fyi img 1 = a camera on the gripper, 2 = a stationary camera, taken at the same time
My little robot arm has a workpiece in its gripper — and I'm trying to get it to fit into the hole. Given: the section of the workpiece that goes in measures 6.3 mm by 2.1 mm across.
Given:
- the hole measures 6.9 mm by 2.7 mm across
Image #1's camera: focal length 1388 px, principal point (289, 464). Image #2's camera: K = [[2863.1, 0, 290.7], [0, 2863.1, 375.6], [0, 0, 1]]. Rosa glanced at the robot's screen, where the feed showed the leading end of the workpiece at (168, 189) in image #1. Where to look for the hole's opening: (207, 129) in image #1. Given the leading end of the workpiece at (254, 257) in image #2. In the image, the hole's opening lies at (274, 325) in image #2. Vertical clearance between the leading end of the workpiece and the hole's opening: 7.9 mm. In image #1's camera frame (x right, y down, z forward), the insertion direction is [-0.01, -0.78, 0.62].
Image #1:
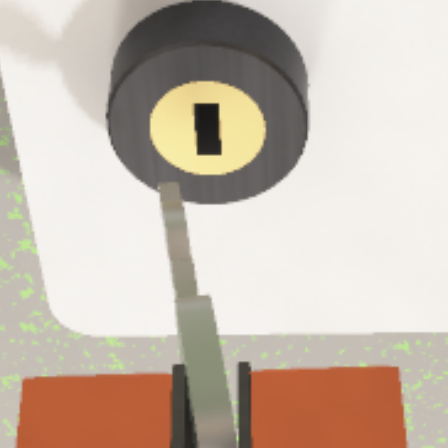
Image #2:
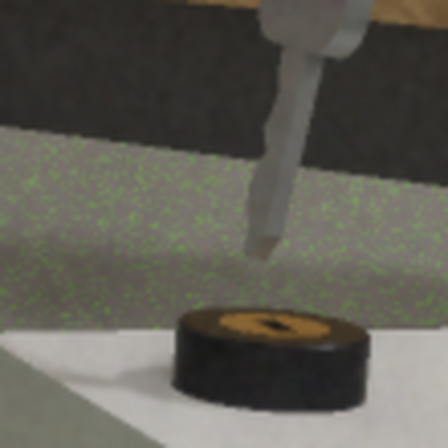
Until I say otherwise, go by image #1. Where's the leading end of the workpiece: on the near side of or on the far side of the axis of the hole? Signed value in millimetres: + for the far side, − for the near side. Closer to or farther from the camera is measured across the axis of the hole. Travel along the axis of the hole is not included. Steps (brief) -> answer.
Image #1: tip at (168, 189), hole at (207, 129)
Image #2: tip at (254, 257), hole at (274, 325)
Let g be the gap along the axis, d the offset away from image #1's camera, and s the offset to the right in image #1
s ≈ -3.7 mm
In image #1 it looks 6.4 mm out along the axis: 0.62 g + 0.79 d + 0.02 s = 6.4
In image #2 it looks 7.1 mm out along the axis: 0.98 g - 0.17 d + 0.06 s = 7.1
Solving: g = 7.8 mm, d = 2.1 mm
So: 2.1
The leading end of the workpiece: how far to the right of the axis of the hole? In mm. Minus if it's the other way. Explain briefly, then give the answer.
Tip at (168, 189), hole at (207, 129)
Gap along the axis ≈ 7.9 mm
Pushed straight in, it lands at (172, 141)
Its miss has a component of 34.7 px left
Scale that way ≈ 9.37 px/mm
Offset = 34.7 / 9.37 = 3.7 mm
So: -3.7
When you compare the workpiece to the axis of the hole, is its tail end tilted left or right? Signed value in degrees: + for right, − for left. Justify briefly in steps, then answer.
Tip at (168, 189)
30 mm back along its center line: (205, 405)
If it were straight, that would be at (152, 408)
The difference has a component of 52.8 px right
At about 11.07 px/mm, that's 52.8 / 11.07 = 4.8 mm
Its tail end leans asin(4.8 / 30) = 9° that way, so its tip points left
So: 9
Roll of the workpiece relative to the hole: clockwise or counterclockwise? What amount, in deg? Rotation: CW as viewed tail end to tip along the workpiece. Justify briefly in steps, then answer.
Across its tip, its midline runs from (158, 191) to (178, 188)
Matched to the hole, that would run from (158, 191) to (178, 188)
So it's rolled about 0°
So: 0°
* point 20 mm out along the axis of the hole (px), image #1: (201, 258)
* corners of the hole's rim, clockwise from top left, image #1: (192, 102), (218, 102), (221, 154), (197, 155)
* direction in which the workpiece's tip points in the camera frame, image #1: [-0.16, -0.77, 0.61]
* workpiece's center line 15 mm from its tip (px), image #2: (286, 123)
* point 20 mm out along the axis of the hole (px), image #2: (290, 145)
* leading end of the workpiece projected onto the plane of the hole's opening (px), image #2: (248, 328)
